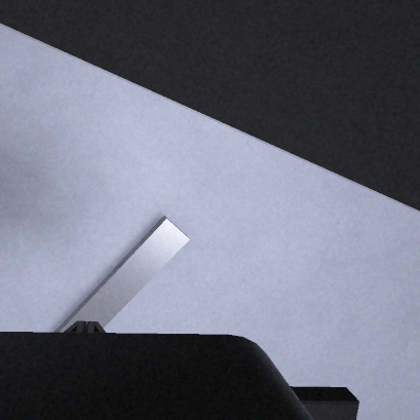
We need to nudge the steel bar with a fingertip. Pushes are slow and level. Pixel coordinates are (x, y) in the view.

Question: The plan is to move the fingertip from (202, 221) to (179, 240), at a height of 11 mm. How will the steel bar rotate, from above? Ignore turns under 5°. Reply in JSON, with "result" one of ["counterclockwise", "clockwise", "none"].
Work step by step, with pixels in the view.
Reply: In the view, it goes mostly left.
The center of mass is at (113, 293).
The push's line passes through the center of mass.
Pushing left, through the center of mass, slides it with almost no turn.
Answer: {"result": "none"}
